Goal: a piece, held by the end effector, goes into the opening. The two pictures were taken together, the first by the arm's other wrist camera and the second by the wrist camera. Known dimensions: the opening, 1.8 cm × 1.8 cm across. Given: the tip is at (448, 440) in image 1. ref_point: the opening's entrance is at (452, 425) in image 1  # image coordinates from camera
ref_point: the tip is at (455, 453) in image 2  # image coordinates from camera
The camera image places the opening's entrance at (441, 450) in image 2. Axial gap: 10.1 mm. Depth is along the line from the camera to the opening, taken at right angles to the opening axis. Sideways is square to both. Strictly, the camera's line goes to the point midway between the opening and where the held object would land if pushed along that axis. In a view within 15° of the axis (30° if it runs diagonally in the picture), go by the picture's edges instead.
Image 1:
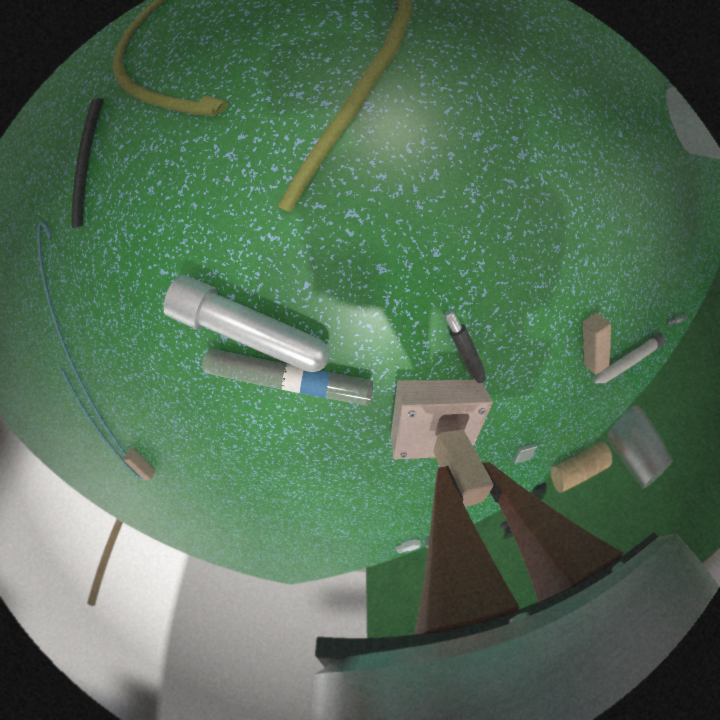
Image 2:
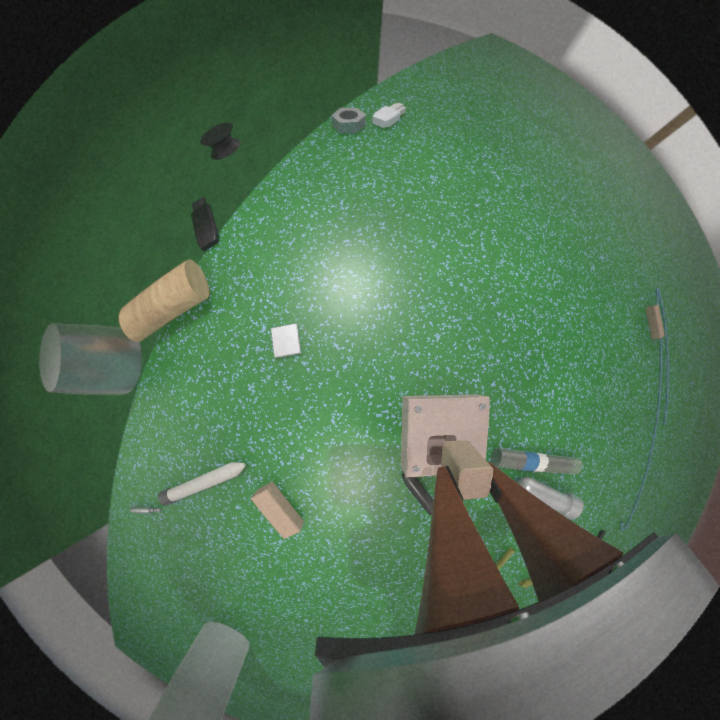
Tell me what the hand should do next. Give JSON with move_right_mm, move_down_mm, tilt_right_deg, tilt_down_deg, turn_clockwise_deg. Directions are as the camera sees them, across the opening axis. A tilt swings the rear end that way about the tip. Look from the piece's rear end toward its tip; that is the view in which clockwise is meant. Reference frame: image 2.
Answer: {"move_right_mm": -4.6, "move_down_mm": 0.7, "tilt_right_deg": 6, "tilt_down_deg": -4, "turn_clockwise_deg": 0}
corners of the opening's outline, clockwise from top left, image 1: (440, 414), (471, 413), (462, 435), (433, 436)
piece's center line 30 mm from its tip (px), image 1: (469, 486)
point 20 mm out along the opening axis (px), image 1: (461, 454)
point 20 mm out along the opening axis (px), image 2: (453, 461)
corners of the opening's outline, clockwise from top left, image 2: (427, 436), (457, 434), (454, 463), (426, 465)
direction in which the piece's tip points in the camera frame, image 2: [0.10, -0.06, 0.99]
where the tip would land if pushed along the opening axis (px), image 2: (449, 448)
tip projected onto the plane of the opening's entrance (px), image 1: (444, 426)
